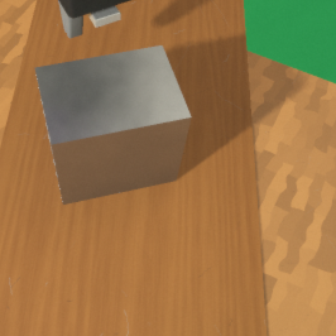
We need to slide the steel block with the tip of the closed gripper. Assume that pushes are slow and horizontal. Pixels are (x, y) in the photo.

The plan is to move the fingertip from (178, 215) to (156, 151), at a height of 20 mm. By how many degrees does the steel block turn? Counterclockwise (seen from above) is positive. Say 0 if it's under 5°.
27
